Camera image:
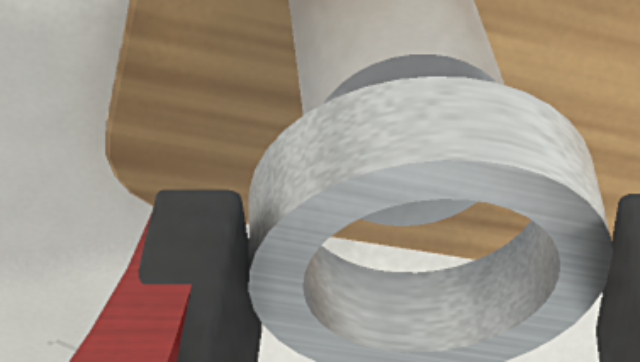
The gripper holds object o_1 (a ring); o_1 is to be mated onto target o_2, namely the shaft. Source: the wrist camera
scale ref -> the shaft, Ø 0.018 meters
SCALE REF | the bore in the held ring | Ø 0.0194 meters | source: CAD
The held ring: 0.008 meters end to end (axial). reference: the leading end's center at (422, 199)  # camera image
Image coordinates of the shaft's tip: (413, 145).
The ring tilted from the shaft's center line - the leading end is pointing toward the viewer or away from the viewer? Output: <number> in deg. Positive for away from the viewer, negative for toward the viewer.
-10
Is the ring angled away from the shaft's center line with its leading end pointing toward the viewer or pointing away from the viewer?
Toward
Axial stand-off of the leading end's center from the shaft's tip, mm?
8.2 mm
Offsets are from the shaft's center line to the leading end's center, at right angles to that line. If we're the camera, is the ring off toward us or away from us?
toward us
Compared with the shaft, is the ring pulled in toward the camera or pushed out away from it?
Pulled in
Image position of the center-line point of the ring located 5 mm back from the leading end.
(428, 249)
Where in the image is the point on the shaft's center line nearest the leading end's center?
(428, 205)
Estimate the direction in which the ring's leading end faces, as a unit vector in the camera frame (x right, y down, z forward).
[-0.10, -0.80, 0.60]
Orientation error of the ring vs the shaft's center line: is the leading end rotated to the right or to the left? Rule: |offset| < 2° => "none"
Right
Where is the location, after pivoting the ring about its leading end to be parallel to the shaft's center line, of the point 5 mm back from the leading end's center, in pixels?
(432, 240)
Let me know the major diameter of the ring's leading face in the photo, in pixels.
346
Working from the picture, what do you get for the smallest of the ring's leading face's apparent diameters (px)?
222
